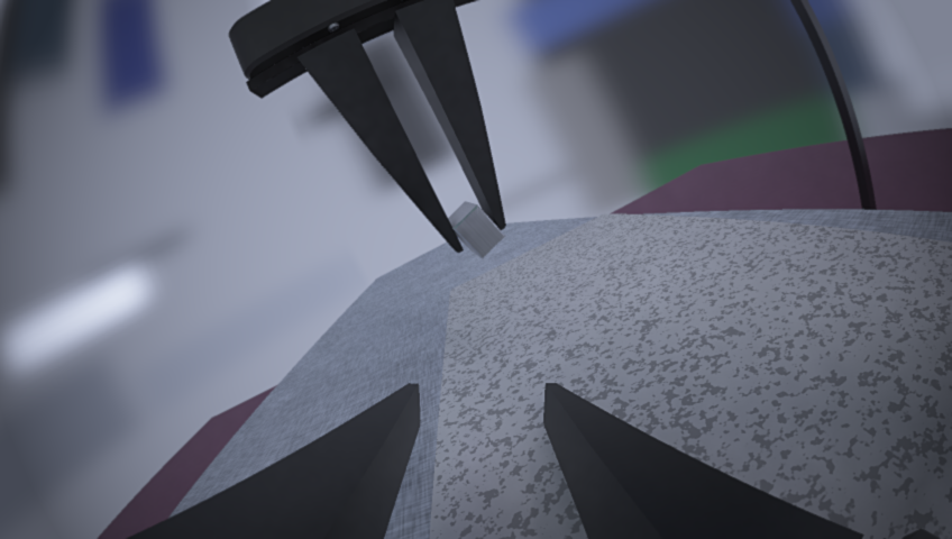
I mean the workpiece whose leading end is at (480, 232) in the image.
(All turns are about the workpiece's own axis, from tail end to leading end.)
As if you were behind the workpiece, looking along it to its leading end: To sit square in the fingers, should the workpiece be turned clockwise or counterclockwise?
Counterclockwise
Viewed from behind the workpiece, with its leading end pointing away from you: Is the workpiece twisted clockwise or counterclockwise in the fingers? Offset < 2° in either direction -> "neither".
Clockwise
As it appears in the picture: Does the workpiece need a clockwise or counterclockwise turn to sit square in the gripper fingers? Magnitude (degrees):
17° clockwise
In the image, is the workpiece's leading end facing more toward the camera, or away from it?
Toward
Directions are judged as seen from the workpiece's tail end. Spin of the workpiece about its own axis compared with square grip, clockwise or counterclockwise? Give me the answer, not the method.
Clockwise
